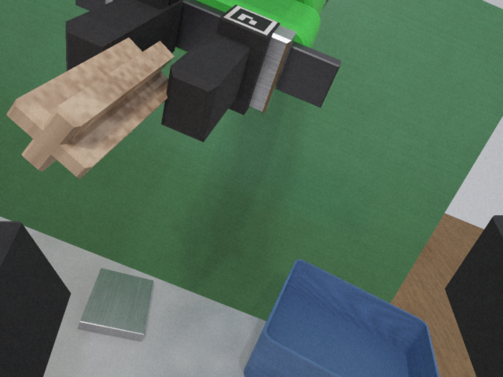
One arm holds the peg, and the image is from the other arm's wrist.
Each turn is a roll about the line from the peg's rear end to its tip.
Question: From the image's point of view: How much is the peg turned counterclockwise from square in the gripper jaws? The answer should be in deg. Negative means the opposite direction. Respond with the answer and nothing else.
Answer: -28.6
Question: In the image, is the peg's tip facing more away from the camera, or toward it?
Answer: toward
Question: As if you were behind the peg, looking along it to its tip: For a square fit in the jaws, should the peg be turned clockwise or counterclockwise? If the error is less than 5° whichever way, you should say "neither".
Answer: clockwise
